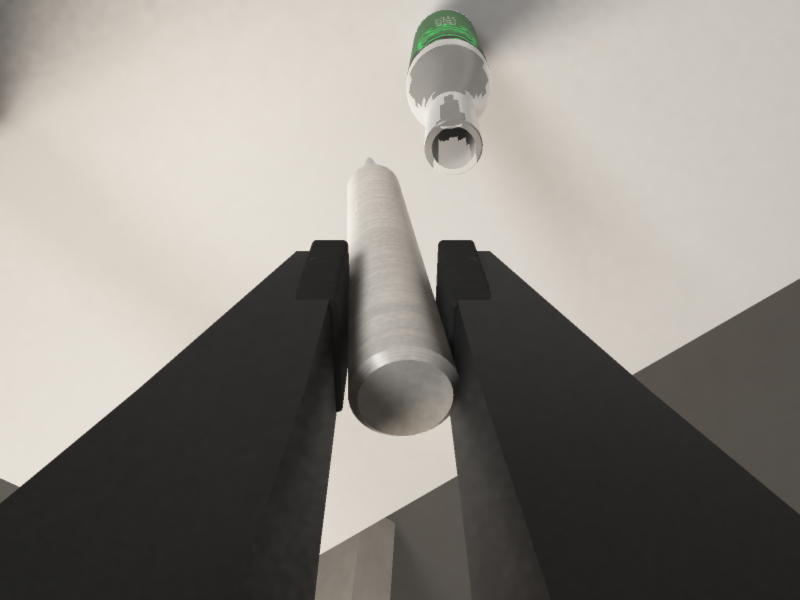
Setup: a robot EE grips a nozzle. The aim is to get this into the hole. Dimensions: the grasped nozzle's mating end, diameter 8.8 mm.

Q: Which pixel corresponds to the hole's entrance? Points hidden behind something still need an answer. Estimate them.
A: (453, 148)
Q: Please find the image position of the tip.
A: (369, 160)
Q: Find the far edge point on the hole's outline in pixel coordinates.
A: (450, 168)
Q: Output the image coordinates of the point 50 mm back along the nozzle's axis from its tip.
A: (378, 222)
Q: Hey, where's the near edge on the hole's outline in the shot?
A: (456, 126)
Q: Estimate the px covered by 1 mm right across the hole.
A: 3.6
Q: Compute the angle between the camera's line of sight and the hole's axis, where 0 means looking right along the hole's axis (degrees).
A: 20 deg
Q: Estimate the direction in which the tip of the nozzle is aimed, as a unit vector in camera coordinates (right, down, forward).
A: [-0.08, -0.47, 0.88]
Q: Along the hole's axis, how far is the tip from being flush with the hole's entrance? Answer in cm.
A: 0.29 cm
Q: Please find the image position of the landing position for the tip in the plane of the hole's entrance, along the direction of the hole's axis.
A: (370, 156)
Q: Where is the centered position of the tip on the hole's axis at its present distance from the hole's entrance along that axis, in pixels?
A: (453, 151)
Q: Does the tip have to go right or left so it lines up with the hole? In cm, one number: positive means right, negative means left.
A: 2.33
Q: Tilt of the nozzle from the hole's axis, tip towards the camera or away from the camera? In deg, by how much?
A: away, 8 deg
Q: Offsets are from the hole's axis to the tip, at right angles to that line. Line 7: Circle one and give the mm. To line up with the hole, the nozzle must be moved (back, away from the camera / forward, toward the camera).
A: Forward, toward the camera, 4.9 mm
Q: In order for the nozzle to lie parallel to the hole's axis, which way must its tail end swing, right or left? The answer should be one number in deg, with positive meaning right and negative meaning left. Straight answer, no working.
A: -8
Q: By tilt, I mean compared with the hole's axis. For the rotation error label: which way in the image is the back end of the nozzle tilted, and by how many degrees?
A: Right, 8°
